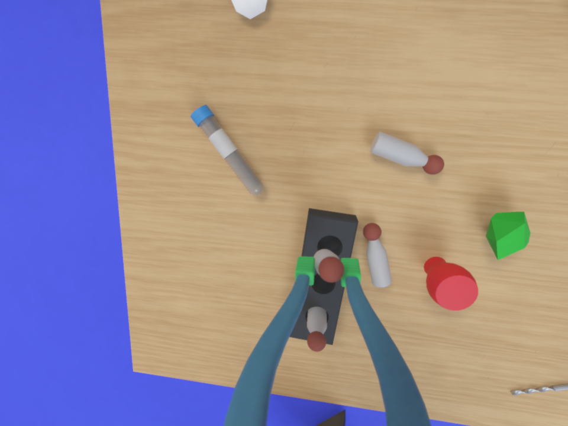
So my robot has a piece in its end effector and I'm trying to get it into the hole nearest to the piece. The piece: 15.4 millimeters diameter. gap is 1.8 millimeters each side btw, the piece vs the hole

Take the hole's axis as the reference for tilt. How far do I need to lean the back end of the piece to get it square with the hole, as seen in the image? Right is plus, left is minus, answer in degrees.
-5°
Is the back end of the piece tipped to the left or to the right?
right
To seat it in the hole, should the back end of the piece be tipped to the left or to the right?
left
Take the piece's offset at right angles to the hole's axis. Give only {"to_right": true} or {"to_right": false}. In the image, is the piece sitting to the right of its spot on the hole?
{"to_right": false}
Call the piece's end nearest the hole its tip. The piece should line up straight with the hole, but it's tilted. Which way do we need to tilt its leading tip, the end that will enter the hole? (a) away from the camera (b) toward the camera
b
